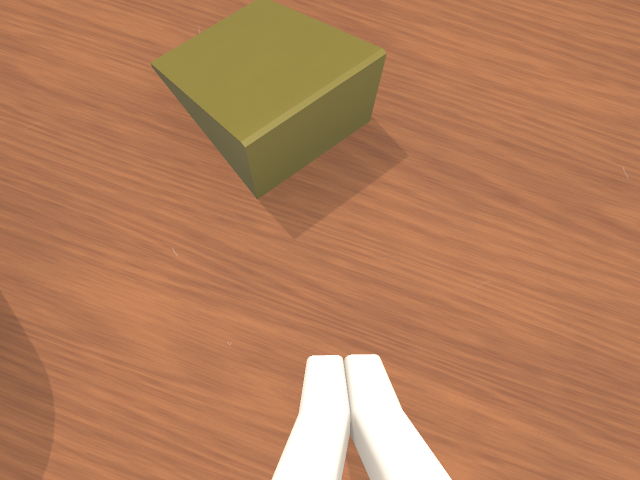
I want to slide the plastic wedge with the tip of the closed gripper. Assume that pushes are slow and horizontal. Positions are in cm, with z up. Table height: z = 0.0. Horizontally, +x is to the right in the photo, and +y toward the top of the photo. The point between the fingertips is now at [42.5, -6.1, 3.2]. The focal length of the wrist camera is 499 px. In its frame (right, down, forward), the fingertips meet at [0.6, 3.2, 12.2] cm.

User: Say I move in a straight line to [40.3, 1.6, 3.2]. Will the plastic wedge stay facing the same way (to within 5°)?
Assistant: No

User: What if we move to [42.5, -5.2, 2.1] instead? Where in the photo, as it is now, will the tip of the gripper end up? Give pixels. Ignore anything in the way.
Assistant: [339, 336]

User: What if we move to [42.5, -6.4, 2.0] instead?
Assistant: [340, 382]

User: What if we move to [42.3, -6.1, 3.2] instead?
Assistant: [337, 370]

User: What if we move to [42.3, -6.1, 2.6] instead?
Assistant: [334, 371]

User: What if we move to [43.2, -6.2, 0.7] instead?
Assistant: [360, 375]

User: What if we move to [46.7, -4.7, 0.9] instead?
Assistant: [478, 326]

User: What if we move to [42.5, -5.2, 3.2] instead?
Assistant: [343, 334]
